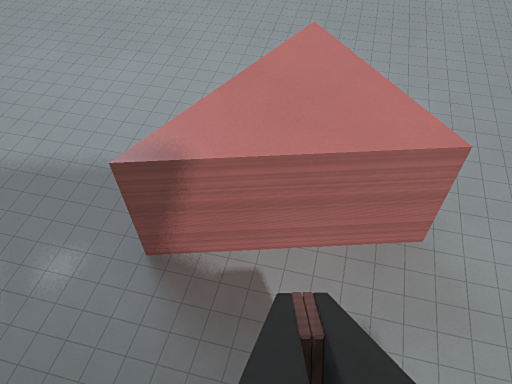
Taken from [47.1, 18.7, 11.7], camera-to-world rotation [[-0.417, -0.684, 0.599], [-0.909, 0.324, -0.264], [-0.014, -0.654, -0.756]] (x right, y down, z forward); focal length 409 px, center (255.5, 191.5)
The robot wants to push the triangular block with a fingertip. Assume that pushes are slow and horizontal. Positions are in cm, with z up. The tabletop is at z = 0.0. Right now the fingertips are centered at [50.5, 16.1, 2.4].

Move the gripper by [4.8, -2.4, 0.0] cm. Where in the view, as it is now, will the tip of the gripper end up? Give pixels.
[296, 158]

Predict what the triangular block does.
It slides along with almost no turn.
